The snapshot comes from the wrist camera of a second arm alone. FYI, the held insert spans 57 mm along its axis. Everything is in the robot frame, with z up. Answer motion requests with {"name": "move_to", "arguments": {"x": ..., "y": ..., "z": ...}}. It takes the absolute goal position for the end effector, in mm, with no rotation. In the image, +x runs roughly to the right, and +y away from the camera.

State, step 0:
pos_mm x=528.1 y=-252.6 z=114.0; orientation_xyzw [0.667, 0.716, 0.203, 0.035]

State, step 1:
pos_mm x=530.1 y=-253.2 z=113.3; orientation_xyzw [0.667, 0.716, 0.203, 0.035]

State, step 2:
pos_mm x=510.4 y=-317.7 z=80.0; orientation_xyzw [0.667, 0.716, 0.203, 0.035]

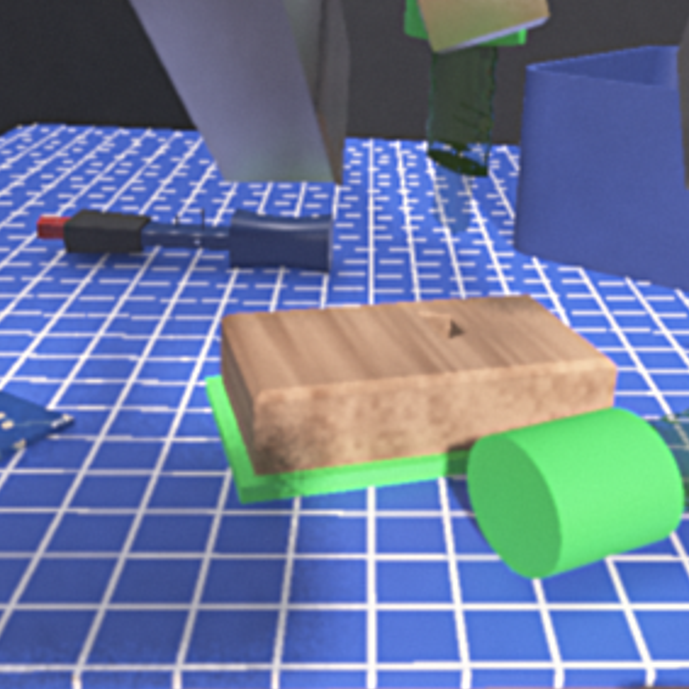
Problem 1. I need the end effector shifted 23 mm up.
{"name": "move_to", "arguments": {"x": 510.4, "y": -317.7, "z": 103.0}}
